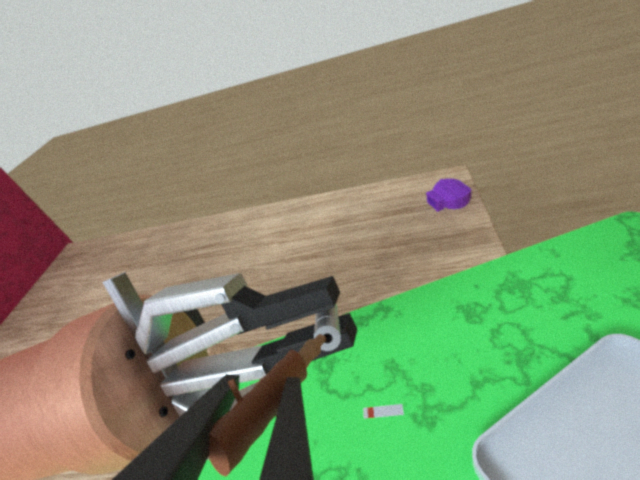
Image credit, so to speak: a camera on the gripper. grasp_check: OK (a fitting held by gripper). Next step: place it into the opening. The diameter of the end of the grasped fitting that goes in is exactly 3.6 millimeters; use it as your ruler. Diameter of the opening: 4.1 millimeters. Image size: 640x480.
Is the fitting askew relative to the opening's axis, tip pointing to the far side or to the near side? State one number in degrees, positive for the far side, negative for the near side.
2
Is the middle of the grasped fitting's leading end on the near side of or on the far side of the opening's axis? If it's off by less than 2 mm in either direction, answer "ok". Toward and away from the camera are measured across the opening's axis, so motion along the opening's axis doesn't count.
near side
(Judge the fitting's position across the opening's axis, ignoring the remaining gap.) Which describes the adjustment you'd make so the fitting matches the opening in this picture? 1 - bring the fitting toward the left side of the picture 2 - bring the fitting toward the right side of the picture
2
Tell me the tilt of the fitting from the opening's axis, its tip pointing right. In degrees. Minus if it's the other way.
19
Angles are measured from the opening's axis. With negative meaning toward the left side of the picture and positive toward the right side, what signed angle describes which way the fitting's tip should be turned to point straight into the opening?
-19°
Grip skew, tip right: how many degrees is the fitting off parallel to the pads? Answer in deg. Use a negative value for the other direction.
19
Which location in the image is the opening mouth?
(327, 338)
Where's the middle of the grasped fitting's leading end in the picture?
(321, 338)
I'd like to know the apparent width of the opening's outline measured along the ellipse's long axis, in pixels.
11
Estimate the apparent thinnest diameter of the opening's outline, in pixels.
10
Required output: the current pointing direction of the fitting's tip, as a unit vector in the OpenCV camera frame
[0.35, -0.13, 0.93]
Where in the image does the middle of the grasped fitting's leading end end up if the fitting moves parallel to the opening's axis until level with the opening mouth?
(321, 329)
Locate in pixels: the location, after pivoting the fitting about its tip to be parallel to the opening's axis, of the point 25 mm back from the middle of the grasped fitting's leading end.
(320, 375)
